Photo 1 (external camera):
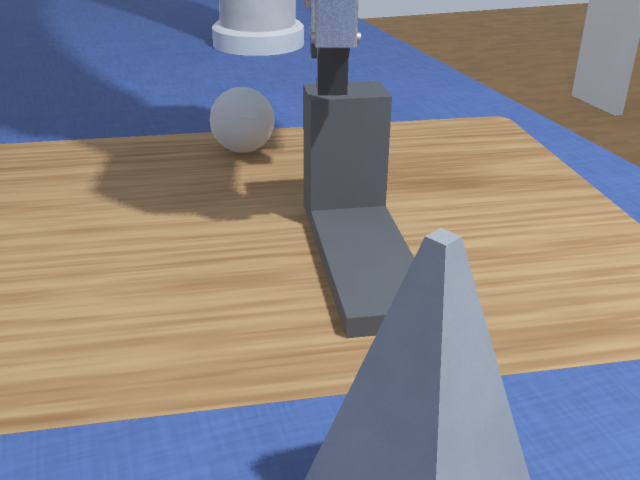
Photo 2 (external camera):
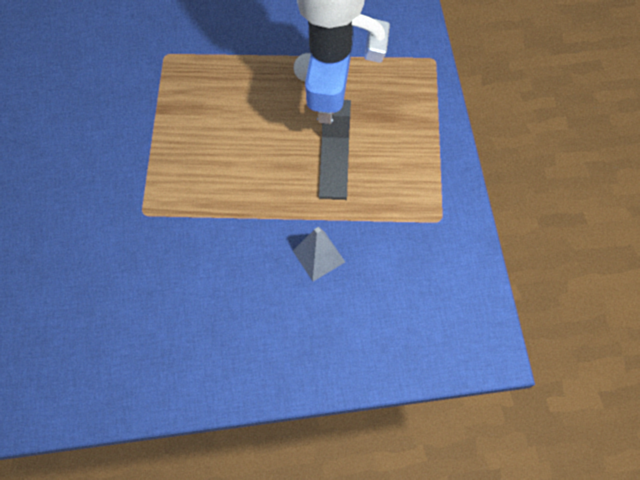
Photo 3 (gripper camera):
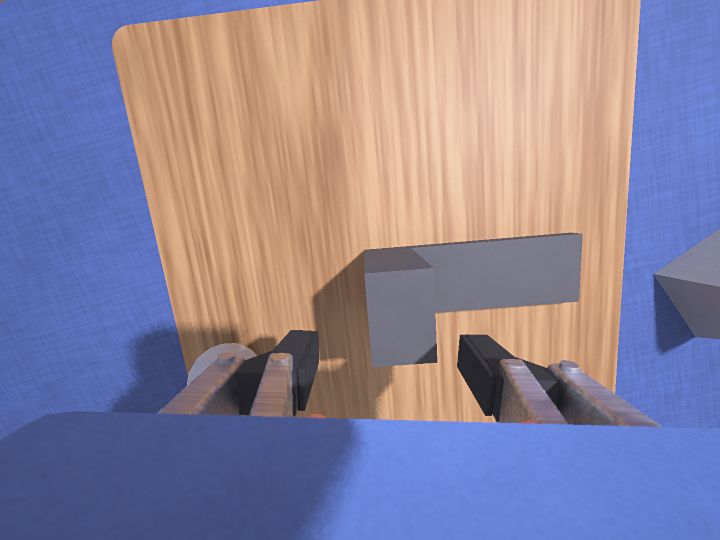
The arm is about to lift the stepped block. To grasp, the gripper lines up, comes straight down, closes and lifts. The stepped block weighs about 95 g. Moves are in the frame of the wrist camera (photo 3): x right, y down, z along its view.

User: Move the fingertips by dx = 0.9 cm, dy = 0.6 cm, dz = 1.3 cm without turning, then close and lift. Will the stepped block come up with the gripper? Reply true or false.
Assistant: true

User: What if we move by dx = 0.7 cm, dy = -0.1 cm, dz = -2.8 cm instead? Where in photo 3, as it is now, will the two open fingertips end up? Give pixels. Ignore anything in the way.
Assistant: (332, 366) and (514, 371)

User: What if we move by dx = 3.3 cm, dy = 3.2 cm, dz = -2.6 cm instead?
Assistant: (419, 477) and (598, 482)

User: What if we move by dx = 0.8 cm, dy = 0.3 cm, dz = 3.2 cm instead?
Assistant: (344, 337) and (453, 340)

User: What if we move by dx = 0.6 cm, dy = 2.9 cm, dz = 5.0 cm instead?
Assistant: (342, 377) and (439, 379)
